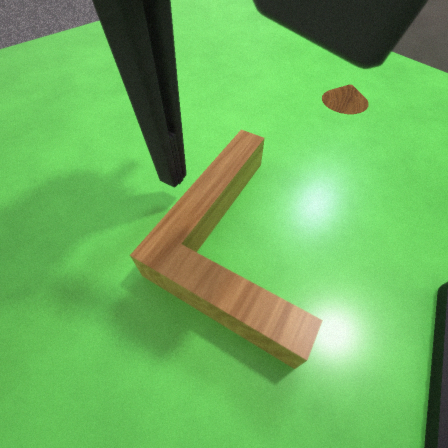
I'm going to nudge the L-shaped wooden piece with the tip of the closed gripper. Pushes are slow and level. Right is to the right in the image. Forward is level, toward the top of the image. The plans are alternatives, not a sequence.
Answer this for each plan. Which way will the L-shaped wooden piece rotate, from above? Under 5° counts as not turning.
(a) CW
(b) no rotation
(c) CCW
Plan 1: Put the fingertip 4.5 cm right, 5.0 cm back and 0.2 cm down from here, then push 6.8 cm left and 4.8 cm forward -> b
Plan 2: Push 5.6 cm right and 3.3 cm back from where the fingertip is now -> a
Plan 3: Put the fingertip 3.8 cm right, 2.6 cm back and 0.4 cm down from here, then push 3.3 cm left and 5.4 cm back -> b
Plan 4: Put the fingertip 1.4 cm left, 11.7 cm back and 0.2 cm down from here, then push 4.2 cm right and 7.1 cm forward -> b
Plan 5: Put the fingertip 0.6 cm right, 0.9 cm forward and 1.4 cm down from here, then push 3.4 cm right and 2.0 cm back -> a
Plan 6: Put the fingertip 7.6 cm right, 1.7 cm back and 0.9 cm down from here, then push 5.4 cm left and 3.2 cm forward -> c
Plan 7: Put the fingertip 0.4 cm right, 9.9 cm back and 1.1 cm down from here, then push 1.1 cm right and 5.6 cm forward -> a
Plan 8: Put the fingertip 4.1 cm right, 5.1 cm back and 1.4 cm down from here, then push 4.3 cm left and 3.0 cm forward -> b
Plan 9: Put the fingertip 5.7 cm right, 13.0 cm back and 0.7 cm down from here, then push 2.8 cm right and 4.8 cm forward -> c
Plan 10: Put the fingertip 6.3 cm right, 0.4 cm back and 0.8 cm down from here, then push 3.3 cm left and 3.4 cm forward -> c
